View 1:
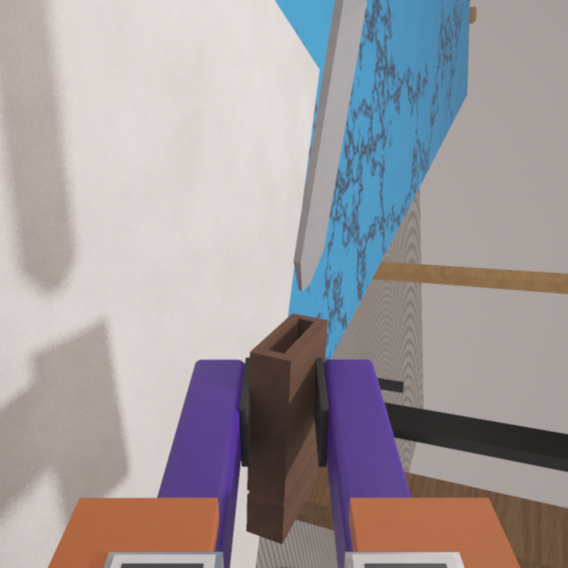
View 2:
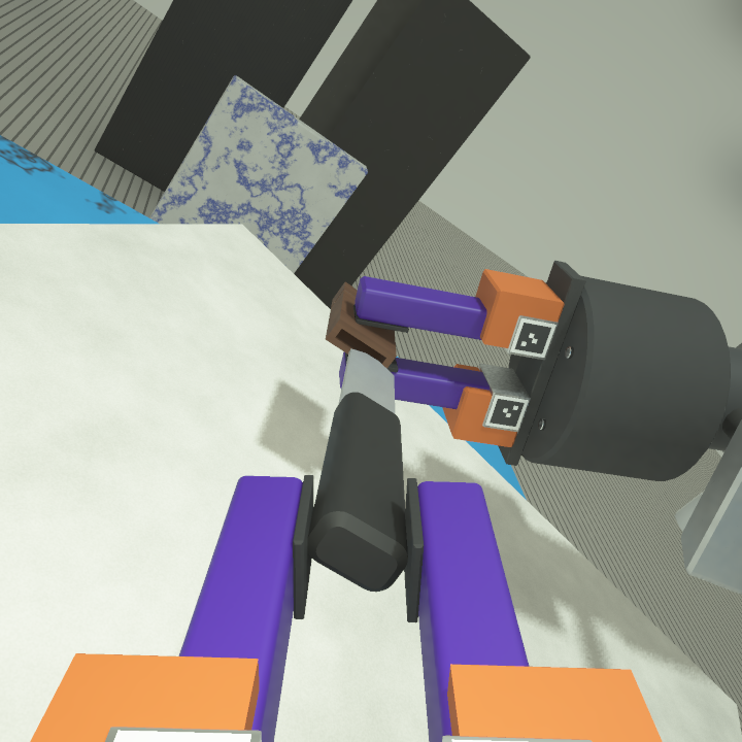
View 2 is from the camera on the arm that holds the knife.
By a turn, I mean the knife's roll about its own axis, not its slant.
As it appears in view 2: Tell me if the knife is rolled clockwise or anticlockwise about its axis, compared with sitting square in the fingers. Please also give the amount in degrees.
Clockwise, 31°
